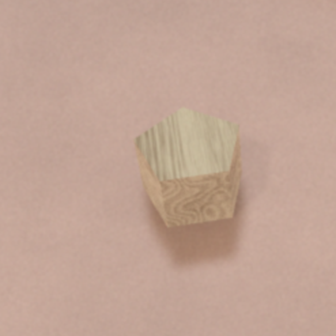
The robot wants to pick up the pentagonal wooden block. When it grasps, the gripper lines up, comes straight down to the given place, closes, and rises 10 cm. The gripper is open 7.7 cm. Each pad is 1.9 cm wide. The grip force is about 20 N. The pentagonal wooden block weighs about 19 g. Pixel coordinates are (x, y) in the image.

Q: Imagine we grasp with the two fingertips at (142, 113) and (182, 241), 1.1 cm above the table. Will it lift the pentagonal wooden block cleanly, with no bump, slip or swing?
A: Yes.
